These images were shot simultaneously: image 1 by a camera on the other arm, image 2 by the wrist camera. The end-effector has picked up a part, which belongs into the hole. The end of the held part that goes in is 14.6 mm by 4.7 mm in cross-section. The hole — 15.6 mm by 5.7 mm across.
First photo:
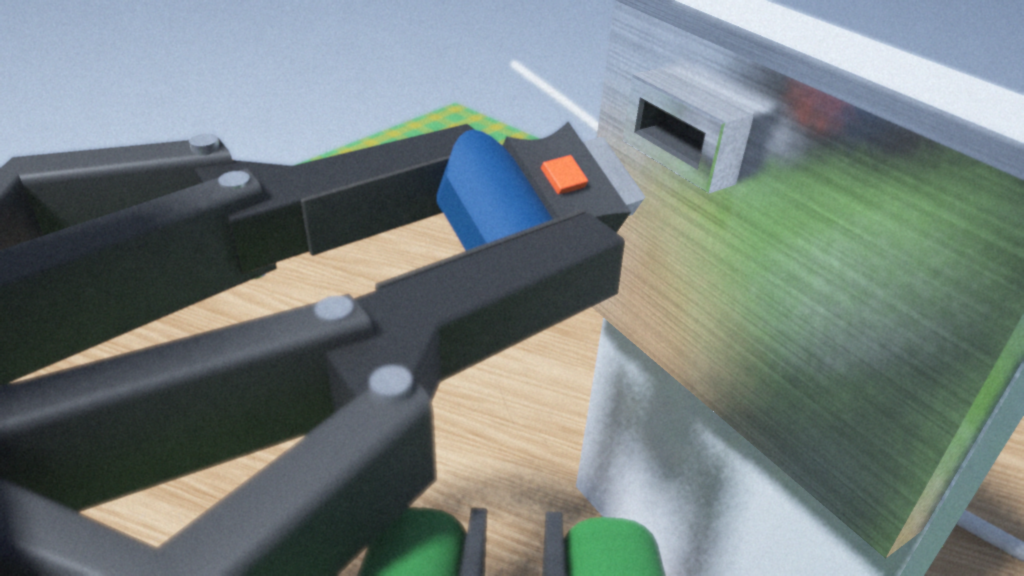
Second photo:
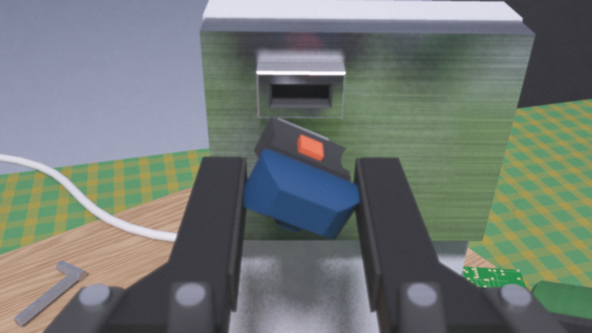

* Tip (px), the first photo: (619, 174)
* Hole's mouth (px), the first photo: (668, 132)
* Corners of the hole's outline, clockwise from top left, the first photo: (641, 101), (702, 135), (695, 165), (637, 130)
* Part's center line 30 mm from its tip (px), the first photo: (478, 216)
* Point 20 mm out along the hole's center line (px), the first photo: (581, 156)
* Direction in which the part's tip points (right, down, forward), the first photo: [0.83, -0.30, 0.48]
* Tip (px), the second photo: (299, 134)
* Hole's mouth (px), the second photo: (300, 96)
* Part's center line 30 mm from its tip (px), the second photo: (301, 204)
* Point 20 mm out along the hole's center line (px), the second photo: (302, 132)
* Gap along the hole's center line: 1.01 cm
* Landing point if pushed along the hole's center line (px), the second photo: (298, 116)
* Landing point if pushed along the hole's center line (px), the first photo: (660, 162)
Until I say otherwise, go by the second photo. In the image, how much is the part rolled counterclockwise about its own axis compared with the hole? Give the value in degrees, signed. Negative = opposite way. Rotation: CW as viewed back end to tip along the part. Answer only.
-24.9
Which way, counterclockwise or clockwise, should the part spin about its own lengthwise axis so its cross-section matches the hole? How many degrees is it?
Counterclockwise, 24.9 degrees
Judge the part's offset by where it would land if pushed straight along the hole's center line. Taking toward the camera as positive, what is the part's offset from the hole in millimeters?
-6.2 mm
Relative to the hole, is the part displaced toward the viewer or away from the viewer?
Away from the viewer
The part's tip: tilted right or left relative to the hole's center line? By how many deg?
0.0 degrees
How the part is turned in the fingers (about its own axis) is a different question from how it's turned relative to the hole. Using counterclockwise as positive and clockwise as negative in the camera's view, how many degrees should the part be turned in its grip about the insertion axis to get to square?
+24.9°
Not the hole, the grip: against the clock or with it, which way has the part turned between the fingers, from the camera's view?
with
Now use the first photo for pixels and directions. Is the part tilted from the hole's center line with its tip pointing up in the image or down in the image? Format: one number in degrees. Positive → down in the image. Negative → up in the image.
-0.1
